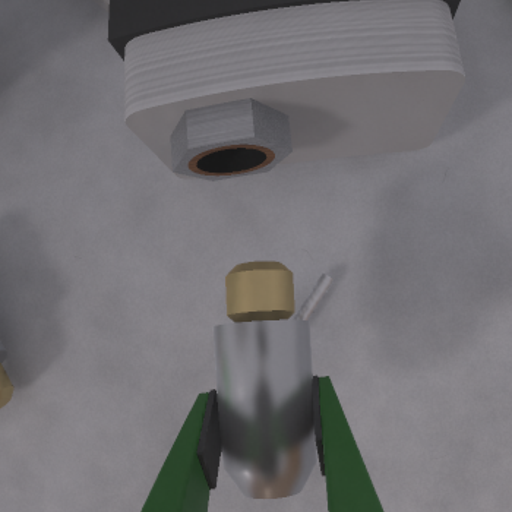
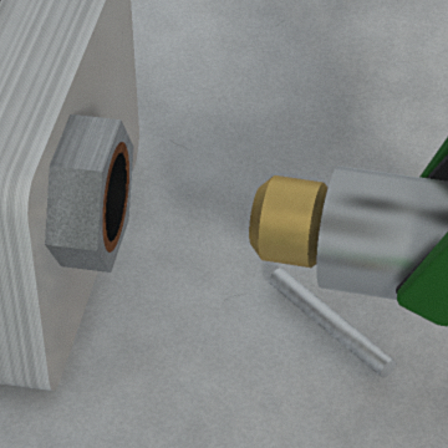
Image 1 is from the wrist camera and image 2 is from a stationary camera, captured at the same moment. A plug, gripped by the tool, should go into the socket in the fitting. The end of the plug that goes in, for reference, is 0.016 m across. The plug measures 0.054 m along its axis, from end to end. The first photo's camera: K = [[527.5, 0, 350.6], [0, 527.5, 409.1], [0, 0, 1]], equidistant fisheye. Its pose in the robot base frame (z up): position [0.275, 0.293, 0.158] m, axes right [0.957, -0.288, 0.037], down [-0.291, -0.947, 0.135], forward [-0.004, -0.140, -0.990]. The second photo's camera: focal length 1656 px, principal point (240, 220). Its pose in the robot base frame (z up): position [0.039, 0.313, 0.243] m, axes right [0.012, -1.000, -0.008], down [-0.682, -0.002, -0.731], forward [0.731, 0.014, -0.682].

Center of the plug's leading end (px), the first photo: (258, 265)
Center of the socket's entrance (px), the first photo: (231, 161)
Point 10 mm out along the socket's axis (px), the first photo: (235, 200)
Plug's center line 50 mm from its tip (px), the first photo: (271, 475)
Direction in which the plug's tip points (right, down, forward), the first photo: [-0.05, -0.99, -0.11]
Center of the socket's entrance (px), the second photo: (116, 197)
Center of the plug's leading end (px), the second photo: (256, 216)
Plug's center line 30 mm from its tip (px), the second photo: (416, 240)
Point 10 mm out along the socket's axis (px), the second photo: (169, 203)
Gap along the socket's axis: 25.8 mm
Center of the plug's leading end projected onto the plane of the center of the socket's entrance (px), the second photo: (121, 200)
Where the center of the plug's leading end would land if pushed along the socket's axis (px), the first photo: (247, 163)

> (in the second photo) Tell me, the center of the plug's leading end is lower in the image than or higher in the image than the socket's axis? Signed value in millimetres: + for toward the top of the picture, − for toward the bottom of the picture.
-0.4

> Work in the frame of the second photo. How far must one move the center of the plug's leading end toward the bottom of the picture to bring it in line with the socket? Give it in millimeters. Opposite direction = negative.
-0.4

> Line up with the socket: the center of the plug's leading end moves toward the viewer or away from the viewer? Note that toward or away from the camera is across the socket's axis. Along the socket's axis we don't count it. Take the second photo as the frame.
Toward

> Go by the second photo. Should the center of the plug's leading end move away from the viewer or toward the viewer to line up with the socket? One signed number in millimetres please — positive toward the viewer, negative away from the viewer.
5.0

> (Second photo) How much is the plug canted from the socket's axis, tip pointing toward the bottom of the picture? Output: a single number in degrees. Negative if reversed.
-2

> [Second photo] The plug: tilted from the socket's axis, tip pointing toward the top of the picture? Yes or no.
Yes

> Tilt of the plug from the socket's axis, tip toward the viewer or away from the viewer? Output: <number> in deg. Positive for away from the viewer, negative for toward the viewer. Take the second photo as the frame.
4

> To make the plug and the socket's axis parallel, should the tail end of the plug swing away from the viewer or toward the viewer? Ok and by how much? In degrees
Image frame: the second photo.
Away, 4°

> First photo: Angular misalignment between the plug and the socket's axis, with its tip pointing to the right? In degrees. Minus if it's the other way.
5

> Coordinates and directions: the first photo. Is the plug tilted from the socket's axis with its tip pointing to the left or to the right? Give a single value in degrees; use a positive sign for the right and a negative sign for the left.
5

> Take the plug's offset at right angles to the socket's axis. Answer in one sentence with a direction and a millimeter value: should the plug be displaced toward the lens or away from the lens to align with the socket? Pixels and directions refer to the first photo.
It should be displaced 3.3 mm toward the lens.

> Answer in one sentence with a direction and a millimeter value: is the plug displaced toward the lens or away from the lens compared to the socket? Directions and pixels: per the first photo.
It is displaced 3.3 mm away from the lens.
